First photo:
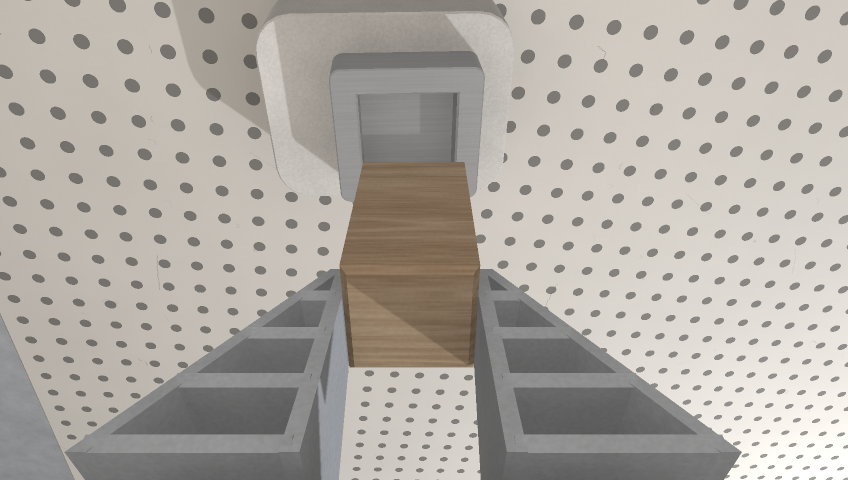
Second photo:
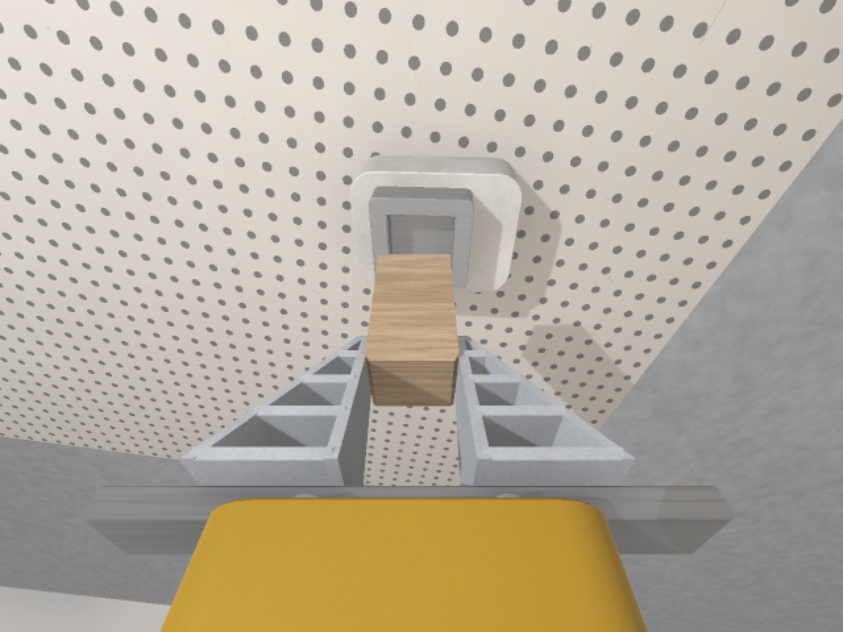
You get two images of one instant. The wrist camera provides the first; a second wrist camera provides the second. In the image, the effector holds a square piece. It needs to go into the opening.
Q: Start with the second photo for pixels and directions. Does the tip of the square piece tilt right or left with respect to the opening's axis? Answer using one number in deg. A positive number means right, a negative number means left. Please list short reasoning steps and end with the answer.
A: Tip at (414, 279)
30 mm back along its center line: (413, 341)
If it were straight, that would be at (407, 334)
The difference has a component of 7.2 px right
At about 3.3 px/mm, that's 7.2 / 3.3 = 2.2 mm
Its back end leans asin(2.2 / 30) = 4° that way, so its tip points left
Answer: -4

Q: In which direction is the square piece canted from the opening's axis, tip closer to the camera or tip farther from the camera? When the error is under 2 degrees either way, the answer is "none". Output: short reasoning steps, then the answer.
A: If it were straight, the square piece would be seen about 34° from end-on
It's seen about 40° from end-on
Its back end leans 40 - 34 = 6° farther from the camera, so its tip points closer to the camera
Answer: closer

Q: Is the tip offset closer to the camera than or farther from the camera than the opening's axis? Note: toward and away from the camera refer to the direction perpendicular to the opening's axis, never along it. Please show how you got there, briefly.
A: The second photo: tip at (414, 279), opening at (420, 247)
The first photo: tip at (414, 204), opening at (408, 140)
Let g be the gap along the axis, d the offset away from the second photo's camera, and s the offset to the right in the second photo
s ≈ -0.7 mm
In the second photo it looks 11.6 mm out along the axis: 0.48 g + 0.88 d = 11.6
In the first photo it looks 16.1 mm out along the axis: 0.46 g - 0.87 d - 0.15 s = 16.1
Solving: g = 29.4 mm, d = -2.8 mm
Answer: closer
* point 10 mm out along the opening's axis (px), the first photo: (409, 157)
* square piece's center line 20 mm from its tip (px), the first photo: (413, 247)
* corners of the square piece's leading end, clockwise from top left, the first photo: (368, 164), (459, 164), (456, 241), (373, 241)
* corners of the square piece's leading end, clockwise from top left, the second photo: (382, 254), (446, 254), (443, 301), (386, 301)
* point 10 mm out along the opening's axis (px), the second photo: (419, 259)
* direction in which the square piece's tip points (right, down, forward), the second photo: [0.00, -0.71, 0.70]
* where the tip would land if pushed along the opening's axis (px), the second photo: (419, 241)
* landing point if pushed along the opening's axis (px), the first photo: (409, 148)

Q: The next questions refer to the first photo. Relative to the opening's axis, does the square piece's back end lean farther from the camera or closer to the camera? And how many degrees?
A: 6 degrees closer

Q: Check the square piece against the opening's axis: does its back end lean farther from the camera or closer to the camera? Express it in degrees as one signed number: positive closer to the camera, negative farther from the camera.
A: 6
